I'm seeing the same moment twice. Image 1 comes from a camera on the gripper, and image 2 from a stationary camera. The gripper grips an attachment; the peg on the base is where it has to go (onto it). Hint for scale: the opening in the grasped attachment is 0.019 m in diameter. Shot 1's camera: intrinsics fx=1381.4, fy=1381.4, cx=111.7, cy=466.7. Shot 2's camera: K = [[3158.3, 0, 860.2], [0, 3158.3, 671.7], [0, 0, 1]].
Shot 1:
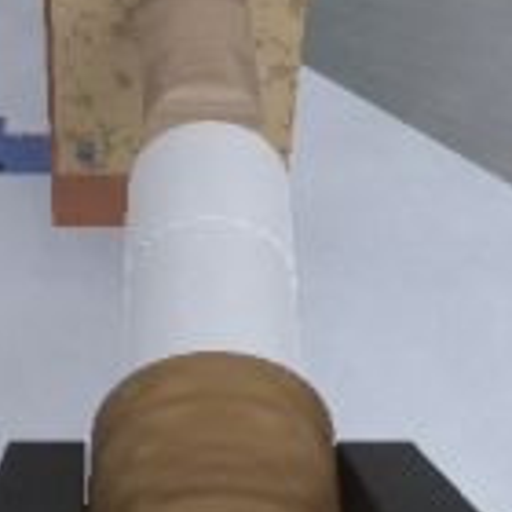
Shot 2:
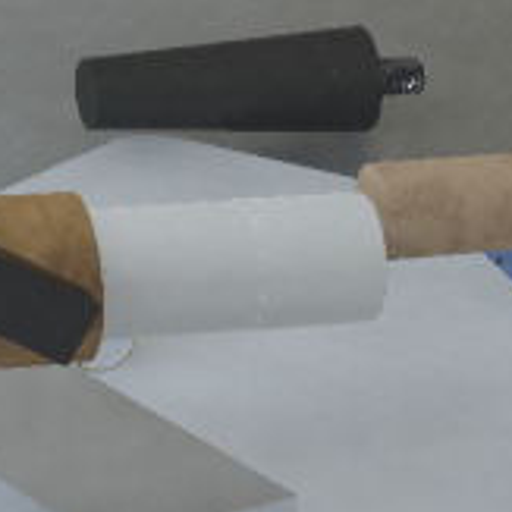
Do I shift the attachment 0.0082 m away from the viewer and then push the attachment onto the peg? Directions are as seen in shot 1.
Not yet. That move goes the wrong way. Tilt the attachment's back end 2° to the right, pivoting on its leading end. Shift the attachment 0.0082 m toward the viewer. Then slide it straight on.
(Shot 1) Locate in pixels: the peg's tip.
(204,135)
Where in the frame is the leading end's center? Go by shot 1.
(207,188)
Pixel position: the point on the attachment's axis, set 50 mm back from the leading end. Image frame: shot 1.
(211,428)
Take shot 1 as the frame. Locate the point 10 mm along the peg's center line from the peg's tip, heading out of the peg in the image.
(207,176)
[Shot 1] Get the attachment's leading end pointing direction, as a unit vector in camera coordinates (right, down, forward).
[0.04, -0.73, 0.68]
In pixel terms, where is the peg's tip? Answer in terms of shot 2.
(373,212)
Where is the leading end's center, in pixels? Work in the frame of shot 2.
(365,257)
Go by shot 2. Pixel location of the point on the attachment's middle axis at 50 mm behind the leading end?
(91,276)
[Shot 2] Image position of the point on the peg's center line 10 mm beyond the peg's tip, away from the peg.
(320,216)
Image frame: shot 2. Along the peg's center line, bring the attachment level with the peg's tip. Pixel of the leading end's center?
(373,256)
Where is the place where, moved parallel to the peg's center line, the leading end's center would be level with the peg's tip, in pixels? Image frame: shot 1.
(207,182)
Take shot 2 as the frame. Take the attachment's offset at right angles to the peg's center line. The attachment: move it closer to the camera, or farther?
Closer
